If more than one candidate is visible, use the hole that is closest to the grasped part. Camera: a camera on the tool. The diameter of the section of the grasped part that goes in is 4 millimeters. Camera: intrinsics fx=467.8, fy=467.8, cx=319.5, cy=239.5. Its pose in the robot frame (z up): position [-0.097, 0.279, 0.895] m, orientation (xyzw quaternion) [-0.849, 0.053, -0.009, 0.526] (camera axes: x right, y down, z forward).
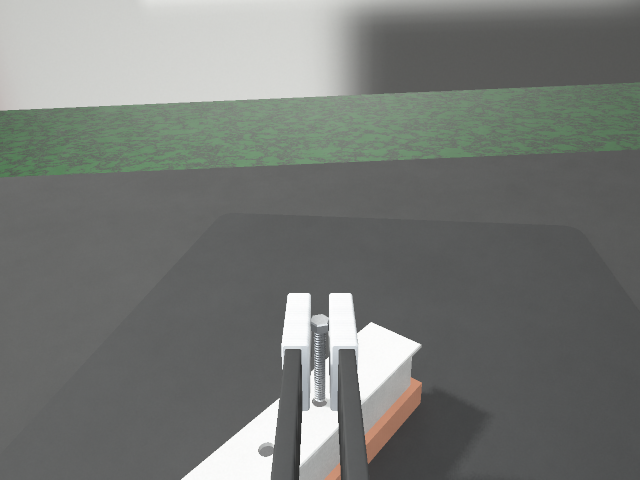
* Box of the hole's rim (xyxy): [312, 395, 327, 407]
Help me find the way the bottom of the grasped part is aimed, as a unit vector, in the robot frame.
[-0.04, -0.02, -1.00]
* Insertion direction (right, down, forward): [0.04, 0.89, 0.45]
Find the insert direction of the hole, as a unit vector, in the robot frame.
[0.00, 0.00, -1.00]
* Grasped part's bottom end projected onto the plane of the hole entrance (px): x=319, y=401
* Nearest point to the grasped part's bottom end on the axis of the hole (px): x=319, y=397
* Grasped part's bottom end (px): x=319, y=398
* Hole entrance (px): x=319, y=401
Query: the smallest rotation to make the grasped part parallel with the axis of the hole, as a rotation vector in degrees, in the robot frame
[1, -3, 0]
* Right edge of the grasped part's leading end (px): x=325, y=397
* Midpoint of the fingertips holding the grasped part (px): x=319, y=323
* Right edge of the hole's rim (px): x=327, y=400
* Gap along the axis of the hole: 2 mm
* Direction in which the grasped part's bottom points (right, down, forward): [0.00, 0.91, 0.42]
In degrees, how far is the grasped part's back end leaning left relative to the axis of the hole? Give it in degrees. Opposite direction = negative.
-2
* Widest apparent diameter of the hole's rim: 15 px
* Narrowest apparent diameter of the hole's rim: 12 px
